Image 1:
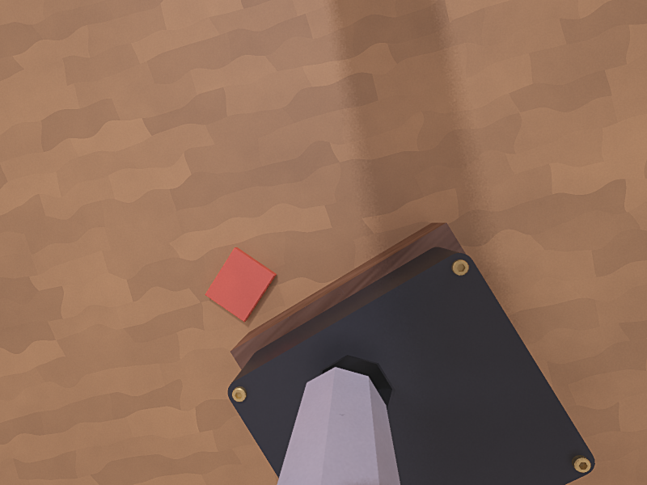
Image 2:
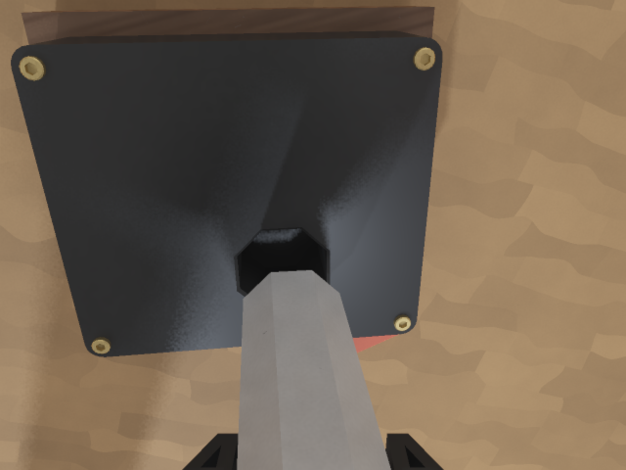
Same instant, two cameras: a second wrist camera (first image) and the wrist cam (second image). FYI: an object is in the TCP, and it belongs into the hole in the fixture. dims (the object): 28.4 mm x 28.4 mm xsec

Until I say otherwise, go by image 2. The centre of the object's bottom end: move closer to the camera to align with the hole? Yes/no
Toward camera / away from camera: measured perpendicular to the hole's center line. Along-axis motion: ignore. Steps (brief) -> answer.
Image 2: tip at (292, 312), hole at (283, 271)
Image 1: tip at (341, 409), hole at (353, 394)
Let g be the gap along the axis, d the offset away from image 2's camera, and s the offset to the right in image 2
s ≈ 1.3 mm
In image 2 it looks 12.5 mm out along the axis: 0.5 g + 0.87 d - 0.01 s = 12.5
In image 1 it looks 4.7 mm out along the axis: 0.5 g - 0.71 d + 0.49 s = 4.7
Solving: g = 15.7 mm, d = 5.3 mm
=> yes
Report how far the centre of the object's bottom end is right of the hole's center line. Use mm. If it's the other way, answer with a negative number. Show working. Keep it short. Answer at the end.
Tip at (292, 312), hole at (283, 271)
Gap along the axis ≈ 15.8 mm
Pushed straight in, it lands at (288, 285)
Its miss has a component of 4.1 px right
Scale that way ≈ 3.07 px/mm
Offset = 4.1 / 3.07 = 1.3 mm
=> 1.3
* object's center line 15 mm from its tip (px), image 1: (340, 439)
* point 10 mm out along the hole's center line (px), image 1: (353, 410)
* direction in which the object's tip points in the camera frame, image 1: [0.09, -0.06, 0.99]
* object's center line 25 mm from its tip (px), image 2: (299, 368)
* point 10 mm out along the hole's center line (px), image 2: (284, 287)
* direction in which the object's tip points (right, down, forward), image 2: [-0.11, -0.43, 0.90]
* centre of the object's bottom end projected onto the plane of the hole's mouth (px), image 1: (343, 385)
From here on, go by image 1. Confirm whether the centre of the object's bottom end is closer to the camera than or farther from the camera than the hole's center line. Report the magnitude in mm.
3.5 mm closer
